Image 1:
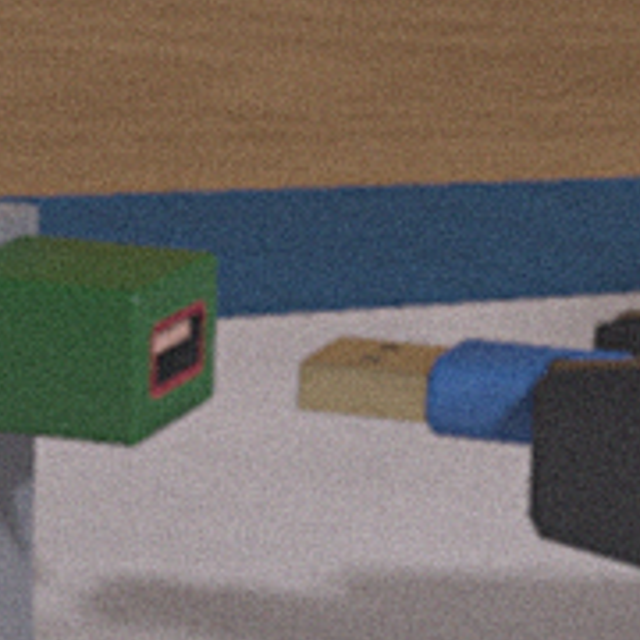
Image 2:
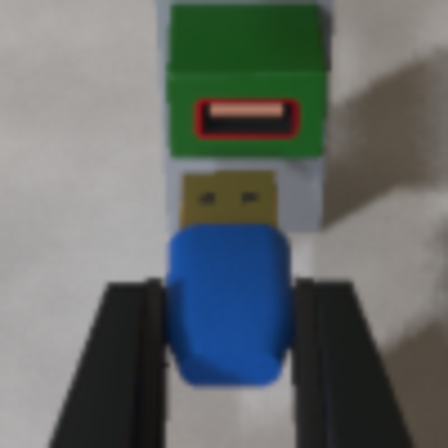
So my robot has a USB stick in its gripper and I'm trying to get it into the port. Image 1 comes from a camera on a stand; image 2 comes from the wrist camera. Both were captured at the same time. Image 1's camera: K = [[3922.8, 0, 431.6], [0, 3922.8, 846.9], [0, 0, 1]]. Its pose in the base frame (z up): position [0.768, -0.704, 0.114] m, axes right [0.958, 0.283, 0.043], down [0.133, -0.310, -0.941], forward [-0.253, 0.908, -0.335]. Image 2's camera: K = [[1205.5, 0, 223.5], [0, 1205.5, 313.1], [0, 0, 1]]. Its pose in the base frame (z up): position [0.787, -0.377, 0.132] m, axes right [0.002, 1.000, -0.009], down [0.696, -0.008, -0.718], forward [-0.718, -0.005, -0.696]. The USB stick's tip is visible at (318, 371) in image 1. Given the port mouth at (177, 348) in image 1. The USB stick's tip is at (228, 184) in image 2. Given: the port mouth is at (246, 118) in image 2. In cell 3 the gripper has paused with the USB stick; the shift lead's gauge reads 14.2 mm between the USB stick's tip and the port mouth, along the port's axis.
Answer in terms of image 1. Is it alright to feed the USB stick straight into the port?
No. Move the USB stick 1 mm toward the top of the picture and 2 mm away from the viewer. Then guide it straight in.
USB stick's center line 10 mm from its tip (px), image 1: (425, 383)
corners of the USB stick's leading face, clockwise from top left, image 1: (297, 360), (339, 334), (337, 383), (296, 410)
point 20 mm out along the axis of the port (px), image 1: (389, 371)
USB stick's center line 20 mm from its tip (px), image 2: (229, 290)
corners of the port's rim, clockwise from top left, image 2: (200, 103), (293, 102), (292, 133), (201, 134)
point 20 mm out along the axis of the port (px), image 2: (249, 212)
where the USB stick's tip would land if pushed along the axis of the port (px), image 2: (228, 119)
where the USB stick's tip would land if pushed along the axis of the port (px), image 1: (168, 355)
